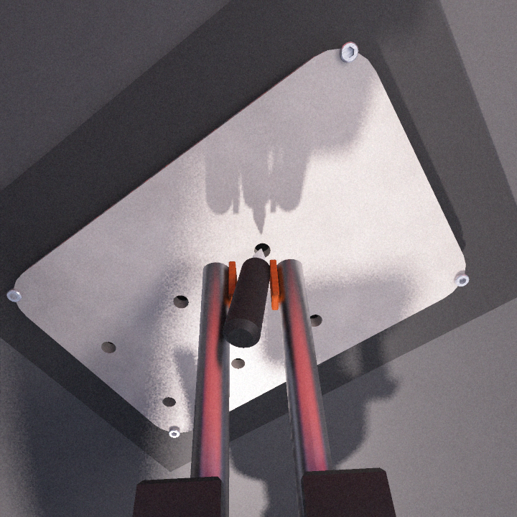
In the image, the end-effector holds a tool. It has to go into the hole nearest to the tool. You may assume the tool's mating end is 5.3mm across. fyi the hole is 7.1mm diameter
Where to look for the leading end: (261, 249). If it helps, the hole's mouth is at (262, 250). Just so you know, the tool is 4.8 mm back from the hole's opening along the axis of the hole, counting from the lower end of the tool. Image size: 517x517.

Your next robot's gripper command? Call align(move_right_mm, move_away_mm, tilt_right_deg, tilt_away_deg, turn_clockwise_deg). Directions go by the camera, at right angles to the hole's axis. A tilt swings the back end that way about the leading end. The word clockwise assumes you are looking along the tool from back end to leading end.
align(0.5, 2.9, 9, -3, 0)
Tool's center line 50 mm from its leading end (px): (243, 327)
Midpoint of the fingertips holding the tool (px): (252, 269)
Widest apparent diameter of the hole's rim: 16 px
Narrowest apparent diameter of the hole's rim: 15 px
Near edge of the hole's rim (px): (261, 243)
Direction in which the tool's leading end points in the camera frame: [0.11, -0.49, 0.86]
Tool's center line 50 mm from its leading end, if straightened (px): (267, 319)
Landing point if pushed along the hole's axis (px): (260, 244)
